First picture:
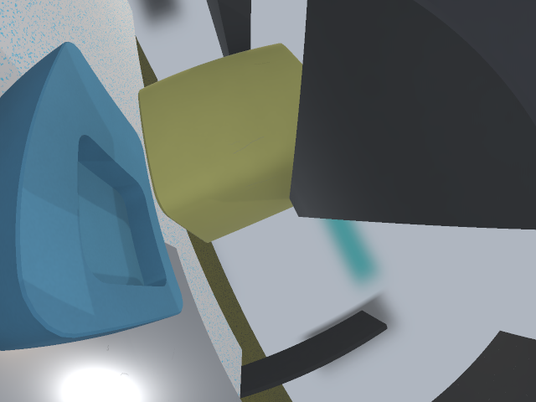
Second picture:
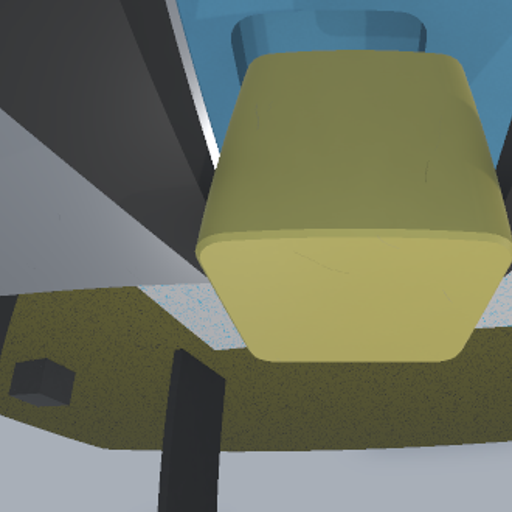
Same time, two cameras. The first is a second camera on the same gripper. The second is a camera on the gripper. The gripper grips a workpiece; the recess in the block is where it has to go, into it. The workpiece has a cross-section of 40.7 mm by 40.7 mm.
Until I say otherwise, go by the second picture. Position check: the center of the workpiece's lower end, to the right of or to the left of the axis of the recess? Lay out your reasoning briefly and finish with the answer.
Leading end at (355, 130), recess at (329, 88)
Gap along the axis ≈ 20.2 mm
Pushed straight in, it lands at (355, 82)
Its miss has a component of 25.4 px right
Scale that way ≈ 4.14 px/mm
Offset = 25.4 / 4.14 = 6.1 mm
Answer: Right
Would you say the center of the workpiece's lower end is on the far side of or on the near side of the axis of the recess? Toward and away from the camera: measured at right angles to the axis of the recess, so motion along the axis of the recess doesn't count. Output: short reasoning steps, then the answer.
The second picture: leading end at (355, 130), recess at (329, 88)
The first picture: leading end at (171, 172), recess at (123, 217)
Let g be the gap along the axis, d the offset away from the second picture's camera, and s the offset to the right in the second picture
s ≈ 6.1 mm
In the second picture it looks 8.9 mm out along the axis: 0.54 g + 0.84 d - 0.04 s = 8.9
In the first picture it looks 18.7 mm out along the axis: 0.9 g + 0.38 d + 0.23 s = 18.7
Solving: g = 20.1 mm, d = -2.0 mm
Answer: Near side
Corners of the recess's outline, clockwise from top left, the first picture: (80, 126), (143, 186), (170, 286), (88, 281)
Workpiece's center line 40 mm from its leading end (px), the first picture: (291, 125)
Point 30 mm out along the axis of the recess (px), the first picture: (208, 179)
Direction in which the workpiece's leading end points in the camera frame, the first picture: [-0.91, 0.38, -0.14]
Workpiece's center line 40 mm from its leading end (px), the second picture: (355, 290)
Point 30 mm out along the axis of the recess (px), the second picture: (323, 167)
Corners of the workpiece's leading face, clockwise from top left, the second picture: (247, 57), (463, 57), (434, 194), (275, 194)
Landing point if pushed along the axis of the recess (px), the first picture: (117, 198)
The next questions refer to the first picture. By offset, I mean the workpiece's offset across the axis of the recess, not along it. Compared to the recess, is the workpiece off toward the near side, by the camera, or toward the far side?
Toward the far side, 1.7 mm.
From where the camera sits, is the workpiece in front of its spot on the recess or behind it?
behind
